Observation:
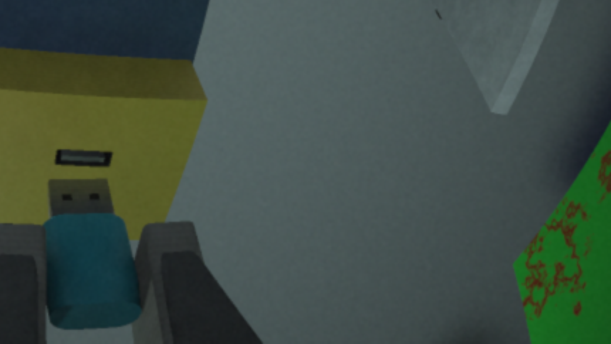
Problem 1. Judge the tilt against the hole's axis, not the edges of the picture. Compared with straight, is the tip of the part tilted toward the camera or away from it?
The tip is tilted 5.1° away from the camera.
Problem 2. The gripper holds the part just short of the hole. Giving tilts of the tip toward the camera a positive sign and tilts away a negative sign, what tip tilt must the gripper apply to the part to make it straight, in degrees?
+5.1°
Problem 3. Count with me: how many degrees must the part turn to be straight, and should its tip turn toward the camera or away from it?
5.1 degrees, toward the camera.
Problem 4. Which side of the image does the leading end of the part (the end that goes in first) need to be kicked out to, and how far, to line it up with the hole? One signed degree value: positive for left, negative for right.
-2.7°
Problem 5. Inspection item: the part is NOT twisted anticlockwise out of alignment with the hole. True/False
False
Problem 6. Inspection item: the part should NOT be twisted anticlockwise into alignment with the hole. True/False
True
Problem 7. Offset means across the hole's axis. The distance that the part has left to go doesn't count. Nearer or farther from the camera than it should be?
nearer
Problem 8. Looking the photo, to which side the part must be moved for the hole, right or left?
Right
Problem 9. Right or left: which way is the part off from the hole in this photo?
It's off to the left.
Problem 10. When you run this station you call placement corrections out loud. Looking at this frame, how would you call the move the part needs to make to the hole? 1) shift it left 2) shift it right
2
